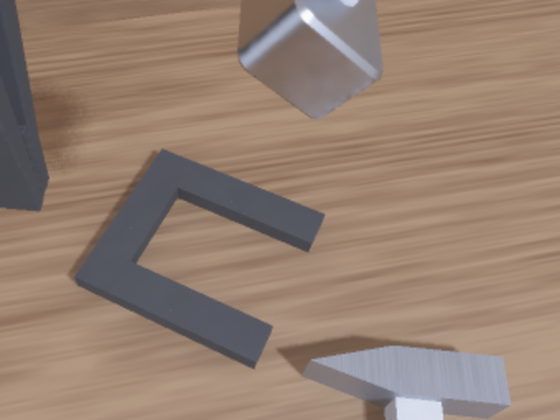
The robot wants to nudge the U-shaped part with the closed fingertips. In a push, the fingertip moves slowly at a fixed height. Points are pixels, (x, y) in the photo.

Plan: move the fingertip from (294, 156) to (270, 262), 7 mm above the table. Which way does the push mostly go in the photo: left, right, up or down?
down

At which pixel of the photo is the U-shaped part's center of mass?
(189, 242)

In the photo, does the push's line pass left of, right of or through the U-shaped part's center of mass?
Right of it

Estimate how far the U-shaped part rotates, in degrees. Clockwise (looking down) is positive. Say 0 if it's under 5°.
30
